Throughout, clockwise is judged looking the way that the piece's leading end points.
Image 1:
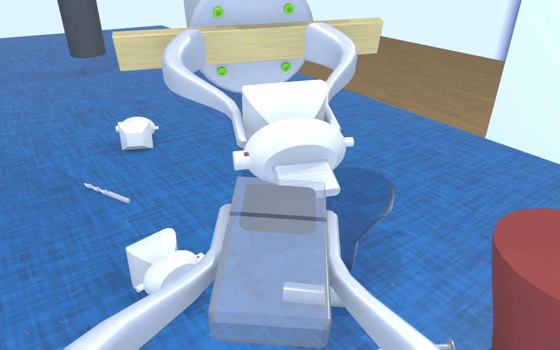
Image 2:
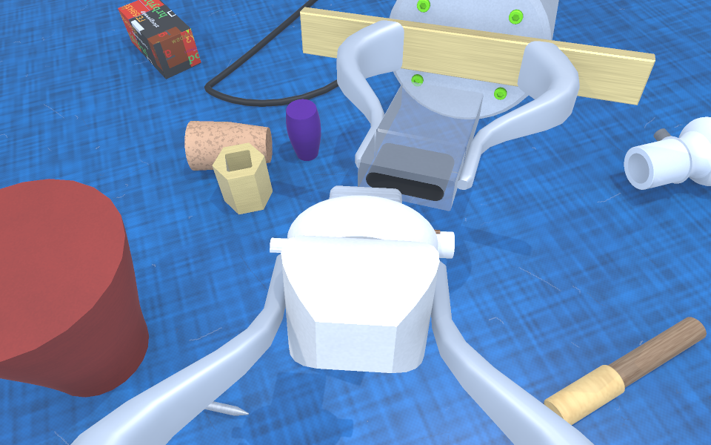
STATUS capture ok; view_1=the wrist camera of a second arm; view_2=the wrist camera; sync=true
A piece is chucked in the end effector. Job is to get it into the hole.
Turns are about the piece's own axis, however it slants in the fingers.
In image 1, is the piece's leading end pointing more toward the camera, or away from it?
toward
